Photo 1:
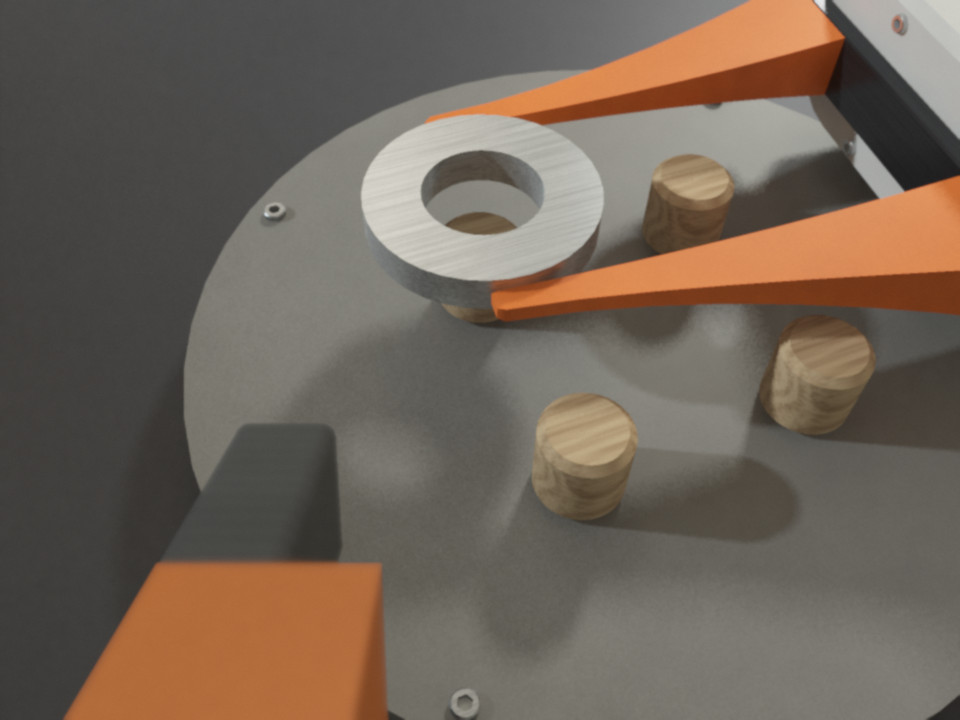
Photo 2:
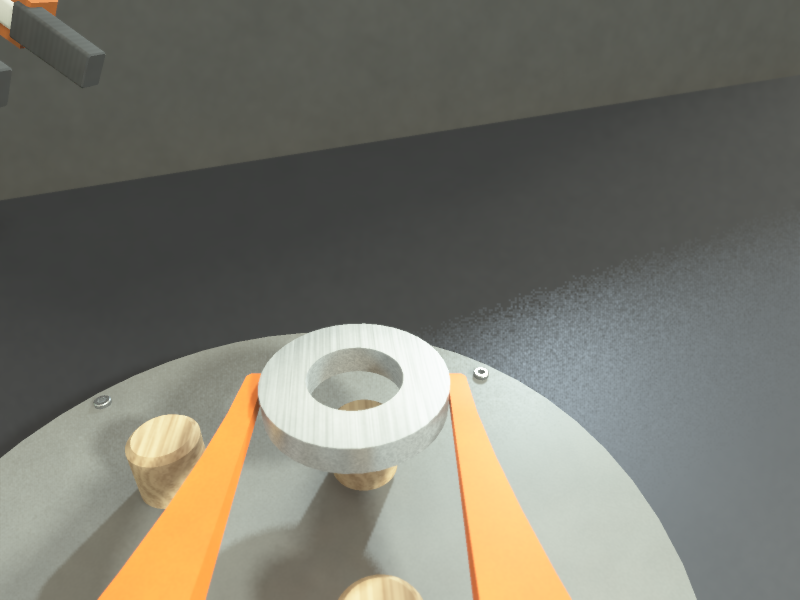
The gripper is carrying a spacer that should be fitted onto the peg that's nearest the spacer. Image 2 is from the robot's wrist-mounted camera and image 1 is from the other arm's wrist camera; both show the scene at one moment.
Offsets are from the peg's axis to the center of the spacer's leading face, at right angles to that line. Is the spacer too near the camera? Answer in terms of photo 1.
Yes
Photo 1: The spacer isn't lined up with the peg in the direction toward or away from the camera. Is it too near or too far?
Too near
